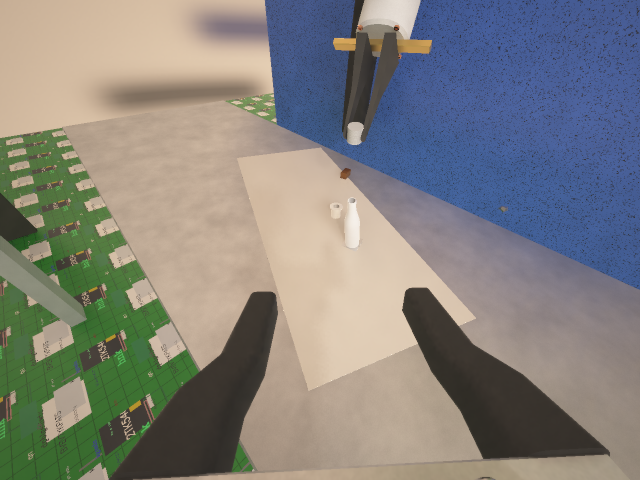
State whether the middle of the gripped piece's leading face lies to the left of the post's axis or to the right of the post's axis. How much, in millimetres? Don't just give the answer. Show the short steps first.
Leading end at [354, 140], post at [351, 200]
Gap along the axis ≈ 82.9 mm
Pushed straight on, it lands at [354, 198]
Its miss has a component of 2.1 px right
Scale that way ≈ 0.77 px/mm
Offset = 2.1 / 0.77 = 2.7 mm
Answer: right, 2.7 mm

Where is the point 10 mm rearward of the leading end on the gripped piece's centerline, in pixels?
[355, 131]

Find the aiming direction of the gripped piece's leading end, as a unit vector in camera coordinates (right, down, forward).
[0.00, 0.55, 0.84]

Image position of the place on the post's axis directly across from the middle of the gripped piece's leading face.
[351, 143]
